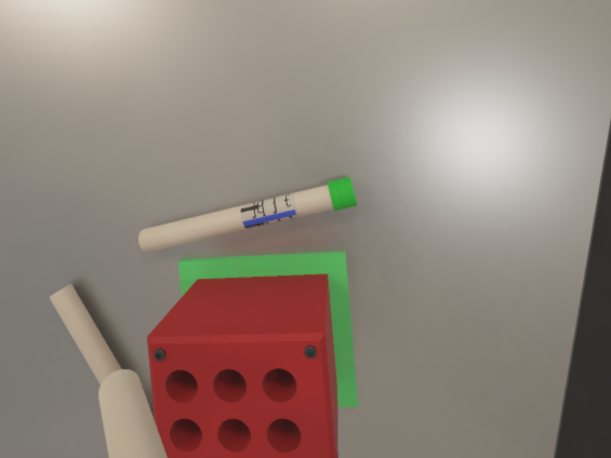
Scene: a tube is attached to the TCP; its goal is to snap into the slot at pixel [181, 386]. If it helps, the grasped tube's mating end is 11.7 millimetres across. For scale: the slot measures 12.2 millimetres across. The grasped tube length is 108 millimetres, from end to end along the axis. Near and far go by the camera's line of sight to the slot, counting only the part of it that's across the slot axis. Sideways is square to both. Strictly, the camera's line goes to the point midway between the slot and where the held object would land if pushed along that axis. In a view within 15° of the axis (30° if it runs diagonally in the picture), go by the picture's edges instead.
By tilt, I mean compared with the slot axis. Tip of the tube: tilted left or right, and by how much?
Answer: Left by 28°
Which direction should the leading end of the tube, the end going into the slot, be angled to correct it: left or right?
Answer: right
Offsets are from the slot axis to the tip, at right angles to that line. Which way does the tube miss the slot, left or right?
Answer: left
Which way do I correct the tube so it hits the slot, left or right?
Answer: right
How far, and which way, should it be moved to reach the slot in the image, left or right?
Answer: 16.2 mm right
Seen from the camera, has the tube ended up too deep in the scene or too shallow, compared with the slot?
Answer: Too shallow
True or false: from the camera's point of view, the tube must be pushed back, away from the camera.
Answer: True
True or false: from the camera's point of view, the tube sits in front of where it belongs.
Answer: True
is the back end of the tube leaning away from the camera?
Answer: no
